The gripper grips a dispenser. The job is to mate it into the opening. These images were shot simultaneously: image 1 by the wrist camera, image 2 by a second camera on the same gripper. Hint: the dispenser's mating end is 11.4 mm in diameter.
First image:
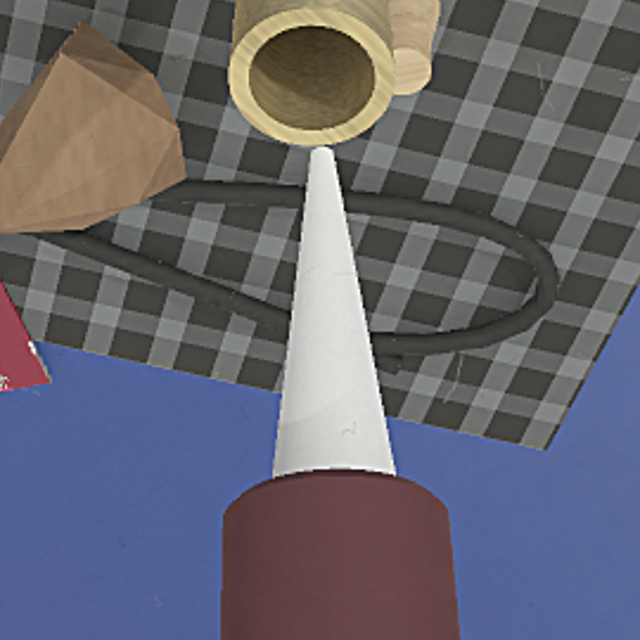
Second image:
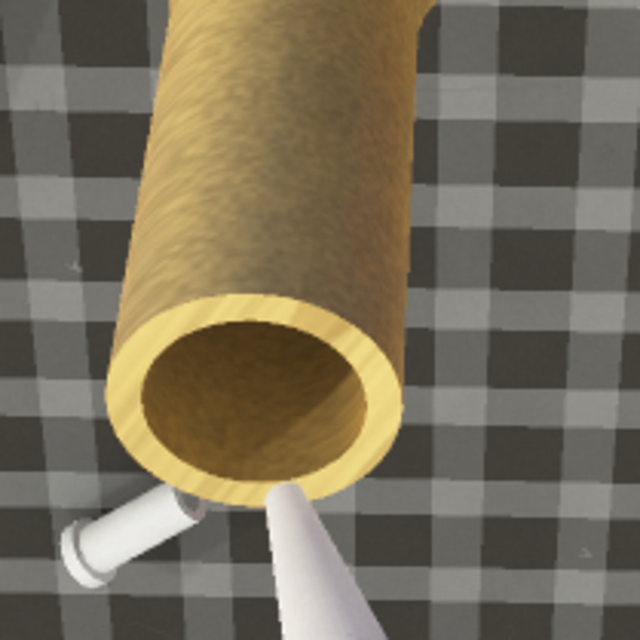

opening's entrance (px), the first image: [311, 79]
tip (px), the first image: [322, 153]
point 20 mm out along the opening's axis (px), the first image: [310, 198]
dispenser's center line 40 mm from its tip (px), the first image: [336, 549]
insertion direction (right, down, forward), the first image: [0.04, -0.51, 0.86]
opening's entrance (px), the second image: [254, 403]
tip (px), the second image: [284, 497]
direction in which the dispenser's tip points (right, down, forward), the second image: [-0.27, -0.45, 0.85]
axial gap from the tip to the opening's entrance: 9 mm
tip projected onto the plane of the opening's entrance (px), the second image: [294, 382]
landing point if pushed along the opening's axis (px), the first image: [321, 101]

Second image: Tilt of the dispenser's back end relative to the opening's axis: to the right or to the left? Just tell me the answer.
right

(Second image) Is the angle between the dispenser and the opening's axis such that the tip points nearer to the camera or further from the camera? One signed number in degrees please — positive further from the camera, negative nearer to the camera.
8

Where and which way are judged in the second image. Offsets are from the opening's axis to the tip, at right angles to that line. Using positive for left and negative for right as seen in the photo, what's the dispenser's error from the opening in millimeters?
-2 mm

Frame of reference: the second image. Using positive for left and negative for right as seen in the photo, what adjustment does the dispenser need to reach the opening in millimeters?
+2 mm

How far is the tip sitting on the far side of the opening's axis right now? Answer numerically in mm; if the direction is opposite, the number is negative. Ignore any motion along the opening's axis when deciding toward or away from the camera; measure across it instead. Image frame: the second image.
-2

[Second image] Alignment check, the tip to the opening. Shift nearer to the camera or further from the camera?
further
